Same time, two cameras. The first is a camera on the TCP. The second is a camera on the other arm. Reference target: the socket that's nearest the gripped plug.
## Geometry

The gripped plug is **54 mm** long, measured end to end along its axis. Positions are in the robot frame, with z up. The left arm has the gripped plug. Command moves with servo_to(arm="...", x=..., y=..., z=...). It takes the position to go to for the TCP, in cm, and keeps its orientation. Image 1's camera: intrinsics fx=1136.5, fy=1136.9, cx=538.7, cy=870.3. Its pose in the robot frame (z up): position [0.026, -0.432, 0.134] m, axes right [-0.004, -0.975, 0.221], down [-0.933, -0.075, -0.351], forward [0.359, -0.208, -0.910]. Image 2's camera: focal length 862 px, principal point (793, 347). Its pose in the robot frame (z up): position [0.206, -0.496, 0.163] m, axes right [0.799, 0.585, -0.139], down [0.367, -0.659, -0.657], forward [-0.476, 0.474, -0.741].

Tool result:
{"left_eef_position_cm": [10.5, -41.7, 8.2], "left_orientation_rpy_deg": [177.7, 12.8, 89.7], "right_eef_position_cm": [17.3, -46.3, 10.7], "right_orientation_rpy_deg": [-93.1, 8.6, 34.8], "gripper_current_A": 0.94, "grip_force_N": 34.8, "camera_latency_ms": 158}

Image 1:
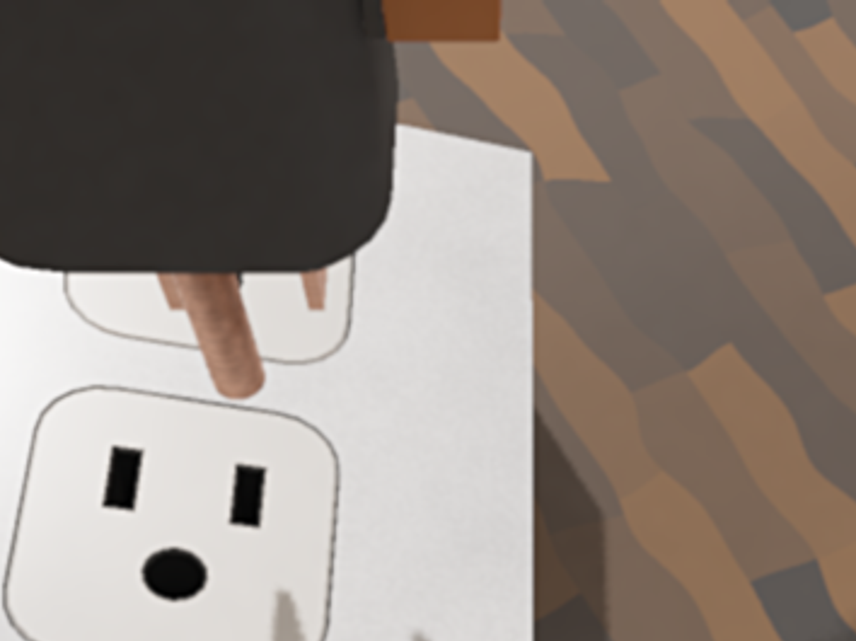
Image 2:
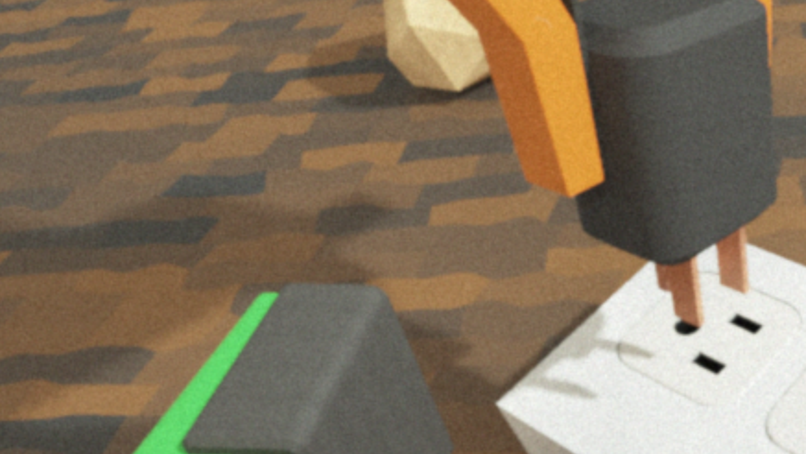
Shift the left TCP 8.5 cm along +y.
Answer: servo_to(arm="left", x=10.5, y=-33.2, z=8.2)

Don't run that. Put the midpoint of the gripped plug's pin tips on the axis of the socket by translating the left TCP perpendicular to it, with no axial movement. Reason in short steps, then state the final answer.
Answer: Now at [10.5, -41.7, 8.2]
Move by [-0.7, 0.6, 0.0]
x: 10.5 - 0.7 = 9.8
y: -41.7 + 0.6 = -41.1
z: 8.2 + 0.0 = 8.2
So: servo_to(arm="left", x=9.8, y=-41.1, z=8.2)

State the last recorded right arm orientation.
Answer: [-93.1, 8.6, 34.8]
